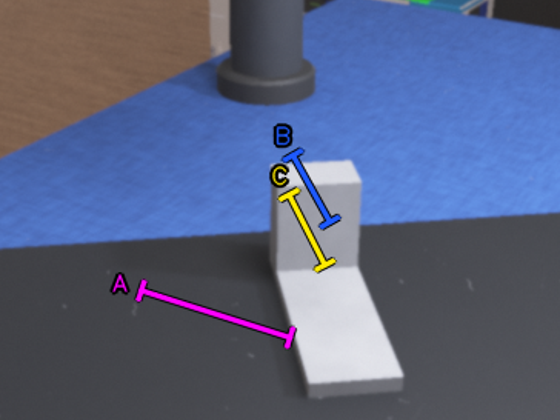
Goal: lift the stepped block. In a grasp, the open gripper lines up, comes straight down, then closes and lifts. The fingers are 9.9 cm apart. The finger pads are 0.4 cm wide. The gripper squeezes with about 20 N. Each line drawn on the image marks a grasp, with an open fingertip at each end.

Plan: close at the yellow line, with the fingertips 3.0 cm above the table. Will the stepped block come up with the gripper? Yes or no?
Yes
